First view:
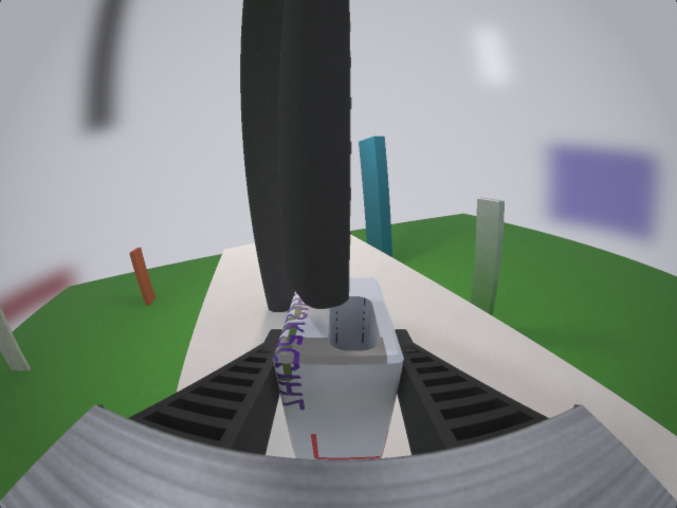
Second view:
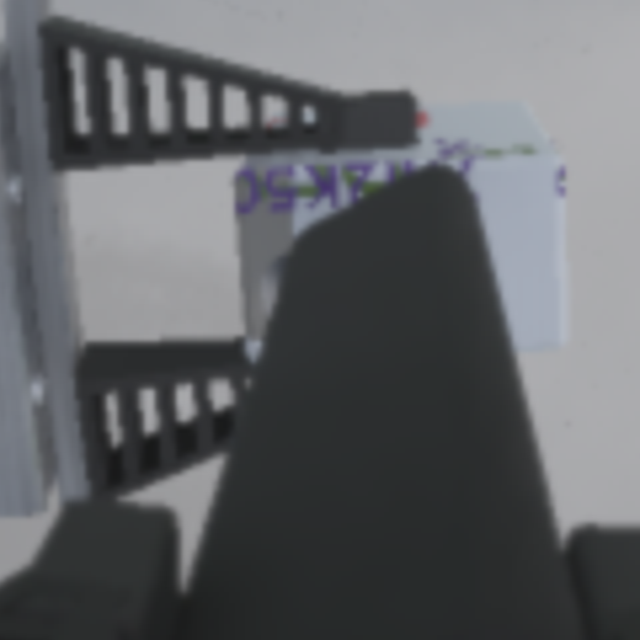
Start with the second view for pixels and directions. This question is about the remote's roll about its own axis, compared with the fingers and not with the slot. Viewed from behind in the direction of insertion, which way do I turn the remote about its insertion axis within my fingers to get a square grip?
Clockwise
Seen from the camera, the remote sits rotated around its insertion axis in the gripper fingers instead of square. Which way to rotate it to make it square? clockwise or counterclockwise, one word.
clockwise
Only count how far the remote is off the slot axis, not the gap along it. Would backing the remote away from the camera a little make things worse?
No
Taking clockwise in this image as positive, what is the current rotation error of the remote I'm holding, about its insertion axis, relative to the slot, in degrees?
-26°
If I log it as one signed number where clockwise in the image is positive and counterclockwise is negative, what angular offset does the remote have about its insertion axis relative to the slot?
-26°
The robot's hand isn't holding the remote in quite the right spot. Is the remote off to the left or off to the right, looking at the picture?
It's off to the right.
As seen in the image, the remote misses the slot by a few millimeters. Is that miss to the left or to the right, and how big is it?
To the right, 3 mm
